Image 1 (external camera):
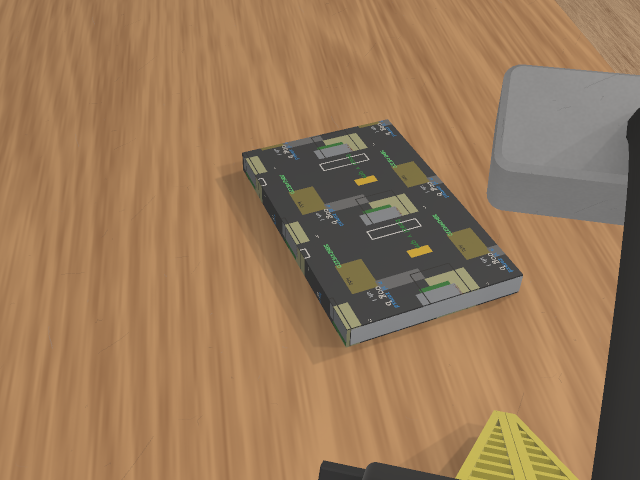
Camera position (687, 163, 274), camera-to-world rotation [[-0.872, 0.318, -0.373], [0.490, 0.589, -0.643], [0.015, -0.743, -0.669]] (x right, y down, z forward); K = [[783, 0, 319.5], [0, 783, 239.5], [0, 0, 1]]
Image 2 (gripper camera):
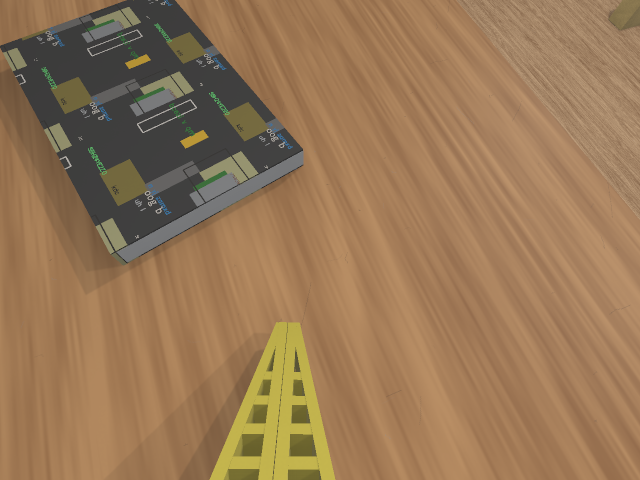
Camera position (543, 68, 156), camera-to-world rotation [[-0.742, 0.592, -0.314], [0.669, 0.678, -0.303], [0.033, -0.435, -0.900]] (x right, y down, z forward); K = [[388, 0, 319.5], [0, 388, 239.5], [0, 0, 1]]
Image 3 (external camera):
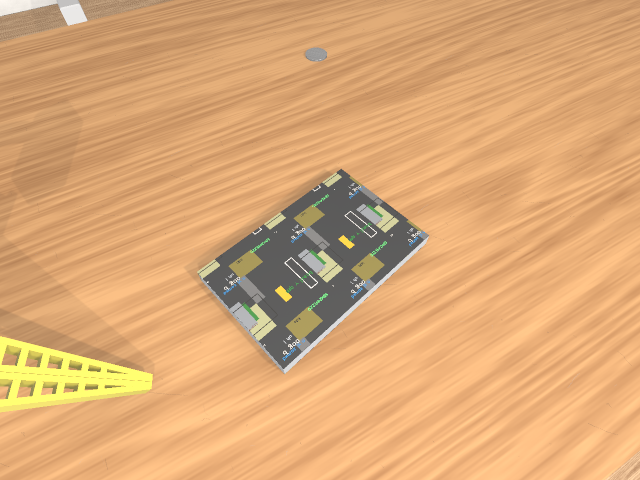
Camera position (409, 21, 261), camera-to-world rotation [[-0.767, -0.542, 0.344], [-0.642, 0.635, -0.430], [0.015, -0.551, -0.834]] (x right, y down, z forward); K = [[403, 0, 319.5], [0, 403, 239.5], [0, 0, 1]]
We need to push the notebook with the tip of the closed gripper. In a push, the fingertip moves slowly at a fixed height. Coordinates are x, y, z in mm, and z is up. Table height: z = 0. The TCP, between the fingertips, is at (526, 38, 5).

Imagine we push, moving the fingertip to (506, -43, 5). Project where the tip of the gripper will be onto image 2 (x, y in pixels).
(209, 171)

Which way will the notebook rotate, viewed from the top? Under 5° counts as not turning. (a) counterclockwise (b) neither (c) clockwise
b
